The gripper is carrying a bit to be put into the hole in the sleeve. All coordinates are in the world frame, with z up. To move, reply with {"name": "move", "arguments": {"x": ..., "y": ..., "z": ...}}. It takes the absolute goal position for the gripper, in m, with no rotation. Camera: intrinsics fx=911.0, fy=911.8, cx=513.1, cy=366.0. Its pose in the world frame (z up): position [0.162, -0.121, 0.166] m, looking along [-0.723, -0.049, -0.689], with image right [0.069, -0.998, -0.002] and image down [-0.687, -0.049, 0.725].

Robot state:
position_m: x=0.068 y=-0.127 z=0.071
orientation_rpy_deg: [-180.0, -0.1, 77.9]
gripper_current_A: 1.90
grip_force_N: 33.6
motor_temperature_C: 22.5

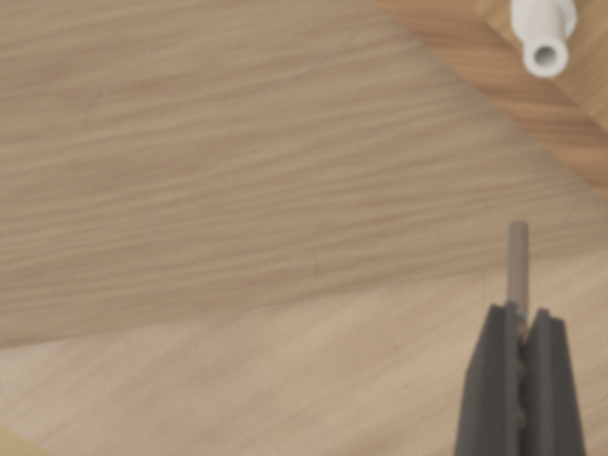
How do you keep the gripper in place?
{"name": "move", "arguments": {"x": 0.068, "y": -0.127, "z": 0.071}}

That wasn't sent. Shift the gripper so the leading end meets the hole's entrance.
{"name": "move", "arguments": {"x": 0.089, "y": -0.130, "z": 0.054}}
